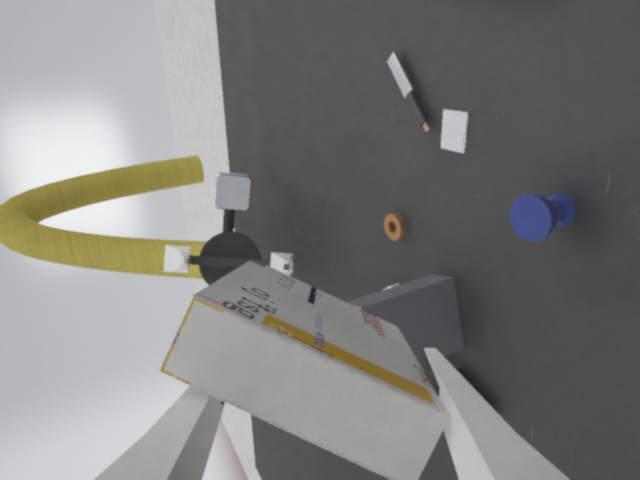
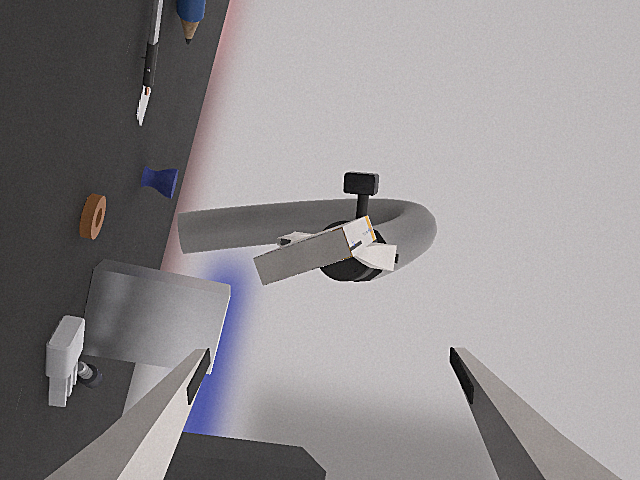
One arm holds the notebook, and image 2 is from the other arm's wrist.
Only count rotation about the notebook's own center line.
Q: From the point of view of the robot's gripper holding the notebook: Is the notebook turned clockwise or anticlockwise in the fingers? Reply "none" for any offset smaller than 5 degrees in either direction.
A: Clockwise
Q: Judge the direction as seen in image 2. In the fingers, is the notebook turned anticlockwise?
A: Yes
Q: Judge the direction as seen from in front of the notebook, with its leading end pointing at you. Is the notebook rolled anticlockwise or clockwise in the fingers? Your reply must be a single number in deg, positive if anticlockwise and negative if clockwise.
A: +25.9
